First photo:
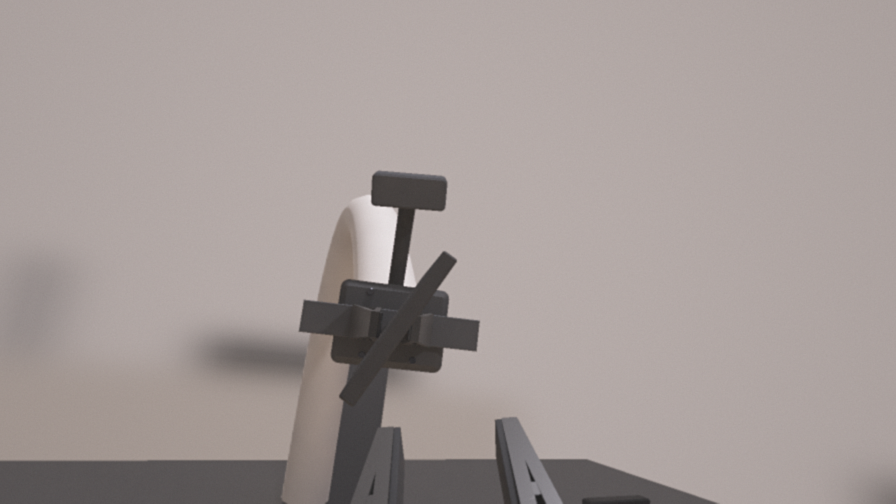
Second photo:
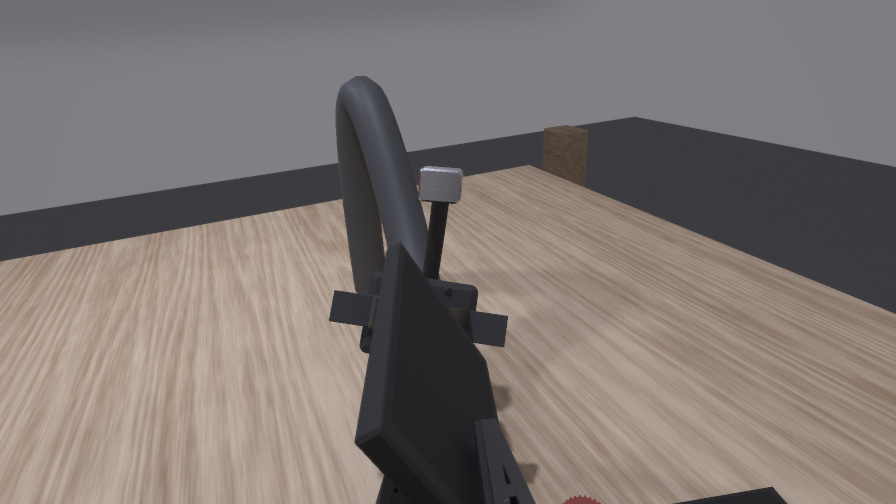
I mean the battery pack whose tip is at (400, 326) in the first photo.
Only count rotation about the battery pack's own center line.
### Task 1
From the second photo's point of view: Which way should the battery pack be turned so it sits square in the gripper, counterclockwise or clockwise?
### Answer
Clockwise
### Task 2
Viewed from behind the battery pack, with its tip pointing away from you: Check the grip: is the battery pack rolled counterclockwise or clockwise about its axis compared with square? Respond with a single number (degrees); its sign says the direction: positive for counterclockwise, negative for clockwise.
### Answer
29
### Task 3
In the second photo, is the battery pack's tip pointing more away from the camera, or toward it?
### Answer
Away
